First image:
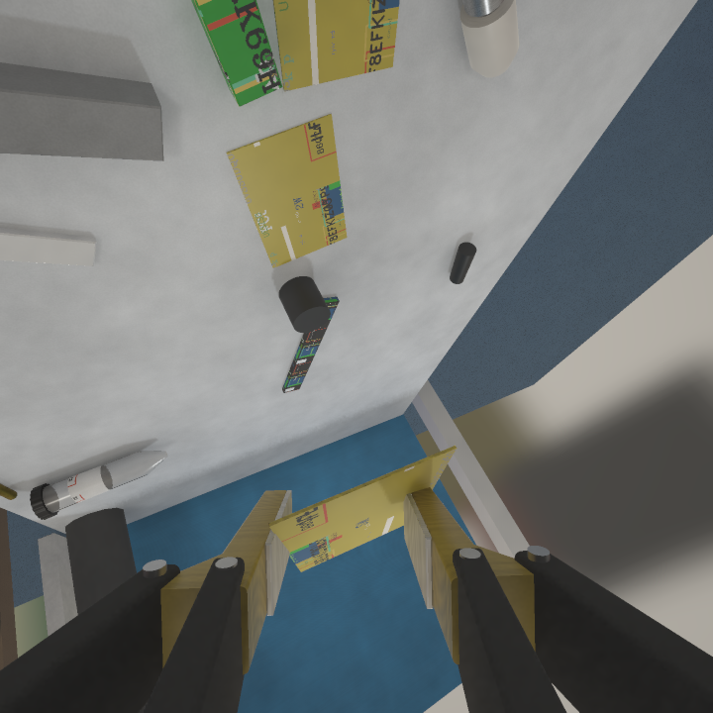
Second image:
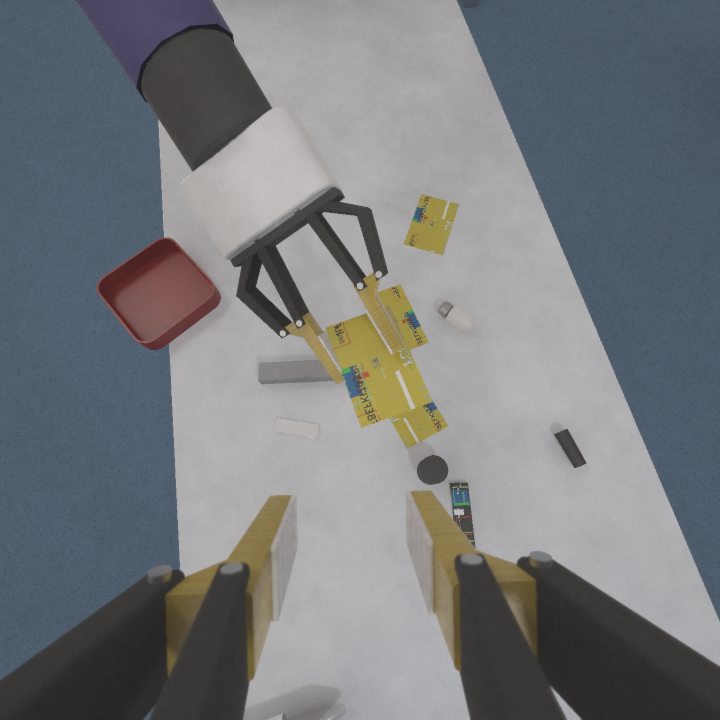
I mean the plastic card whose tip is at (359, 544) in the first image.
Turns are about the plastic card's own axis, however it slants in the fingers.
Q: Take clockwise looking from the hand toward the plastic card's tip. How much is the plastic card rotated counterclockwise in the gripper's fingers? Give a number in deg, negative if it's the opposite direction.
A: 21
